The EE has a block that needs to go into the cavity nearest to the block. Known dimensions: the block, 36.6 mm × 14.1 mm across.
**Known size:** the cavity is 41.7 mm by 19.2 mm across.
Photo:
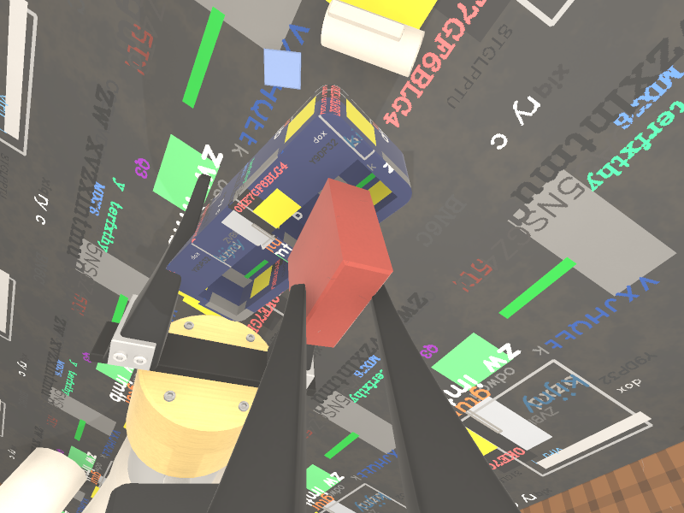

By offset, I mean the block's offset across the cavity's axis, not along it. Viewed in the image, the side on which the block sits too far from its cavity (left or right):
Left
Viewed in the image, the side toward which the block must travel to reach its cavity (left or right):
Right
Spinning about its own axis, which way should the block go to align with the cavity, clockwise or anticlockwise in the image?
It should go clockwise.
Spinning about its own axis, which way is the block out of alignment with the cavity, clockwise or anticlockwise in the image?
It's out anticlockwise.
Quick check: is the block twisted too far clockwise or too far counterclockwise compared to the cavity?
counterclockwise
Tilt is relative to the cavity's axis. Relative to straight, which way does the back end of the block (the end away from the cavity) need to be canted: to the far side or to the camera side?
Camera side
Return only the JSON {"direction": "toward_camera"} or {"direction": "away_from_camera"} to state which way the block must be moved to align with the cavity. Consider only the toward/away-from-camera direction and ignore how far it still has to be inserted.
{"direction": "toward_camera"}
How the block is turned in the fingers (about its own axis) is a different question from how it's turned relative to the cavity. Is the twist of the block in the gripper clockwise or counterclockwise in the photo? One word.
clockwise
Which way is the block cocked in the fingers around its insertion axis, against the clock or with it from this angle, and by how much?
With the clock, 28°
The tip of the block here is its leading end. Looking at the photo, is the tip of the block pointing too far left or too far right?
It's pointing too far left.
